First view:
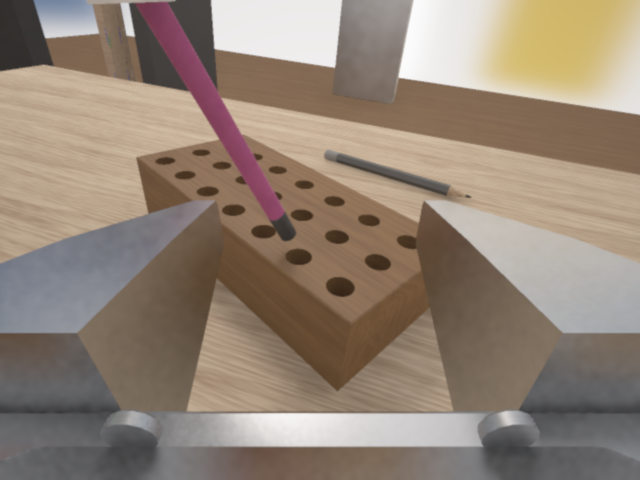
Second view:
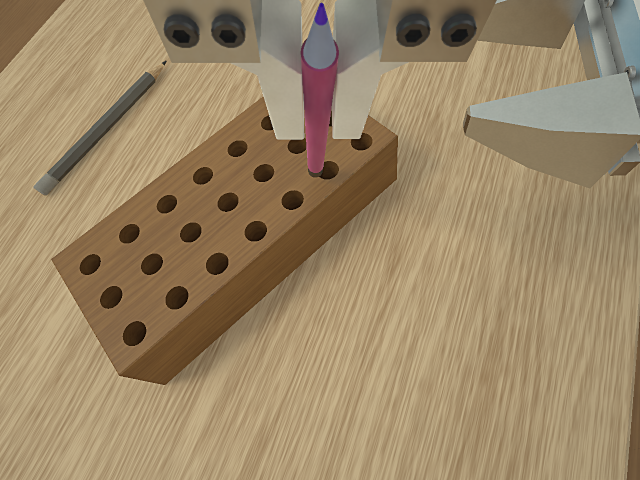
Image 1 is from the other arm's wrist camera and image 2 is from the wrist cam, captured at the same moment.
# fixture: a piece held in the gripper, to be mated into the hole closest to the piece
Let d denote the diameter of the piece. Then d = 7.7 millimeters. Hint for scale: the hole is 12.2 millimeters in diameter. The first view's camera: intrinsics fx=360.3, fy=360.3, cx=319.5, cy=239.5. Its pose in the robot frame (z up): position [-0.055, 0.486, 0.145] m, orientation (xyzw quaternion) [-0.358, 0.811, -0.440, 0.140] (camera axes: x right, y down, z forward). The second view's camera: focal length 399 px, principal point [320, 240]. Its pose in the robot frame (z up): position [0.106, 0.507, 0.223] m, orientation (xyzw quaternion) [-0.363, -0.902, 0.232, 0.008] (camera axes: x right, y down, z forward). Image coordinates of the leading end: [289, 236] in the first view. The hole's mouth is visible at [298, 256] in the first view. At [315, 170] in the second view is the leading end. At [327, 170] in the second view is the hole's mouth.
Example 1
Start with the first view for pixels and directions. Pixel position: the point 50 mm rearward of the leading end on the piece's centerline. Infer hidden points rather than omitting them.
[235, 144]

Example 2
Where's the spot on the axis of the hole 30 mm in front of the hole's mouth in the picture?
[302, 198]

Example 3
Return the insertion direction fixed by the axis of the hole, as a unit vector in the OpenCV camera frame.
[-0.09, 0.81, 0.57]

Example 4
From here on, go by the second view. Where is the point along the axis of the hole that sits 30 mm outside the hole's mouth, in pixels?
[319, 133]

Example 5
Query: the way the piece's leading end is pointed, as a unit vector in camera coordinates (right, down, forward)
[-0.02, 0.01, 1.00]

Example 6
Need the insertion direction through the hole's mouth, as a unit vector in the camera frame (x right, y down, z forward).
[0.15, 0.42, 0.89]

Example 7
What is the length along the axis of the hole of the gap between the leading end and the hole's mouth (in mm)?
7.1 mm

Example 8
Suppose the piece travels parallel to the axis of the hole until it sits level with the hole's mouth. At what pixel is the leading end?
[317, 178]

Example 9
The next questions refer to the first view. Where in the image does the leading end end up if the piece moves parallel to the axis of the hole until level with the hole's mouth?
[288, 248]

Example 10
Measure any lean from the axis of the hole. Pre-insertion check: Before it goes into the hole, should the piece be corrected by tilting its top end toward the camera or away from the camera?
Its top end should be tilted 11° away from the camera.

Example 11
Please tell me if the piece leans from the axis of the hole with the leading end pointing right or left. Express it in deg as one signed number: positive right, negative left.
25

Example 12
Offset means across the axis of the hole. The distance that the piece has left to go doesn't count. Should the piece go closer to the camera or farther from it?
Closer

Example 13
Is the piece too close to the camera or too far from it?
Too far

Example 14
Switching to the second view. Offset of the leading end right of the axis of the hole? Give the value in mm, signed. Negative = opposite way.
-6.5

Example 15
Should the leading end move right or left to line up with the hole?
right
